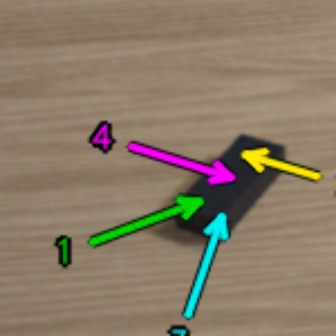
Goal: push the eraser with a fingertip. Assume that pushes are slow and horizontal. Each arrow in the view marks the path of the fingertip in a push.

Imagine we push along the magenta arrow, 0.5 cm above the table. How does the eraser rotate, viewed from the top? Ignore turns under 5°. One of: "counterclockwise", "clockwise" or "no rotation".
clockwise
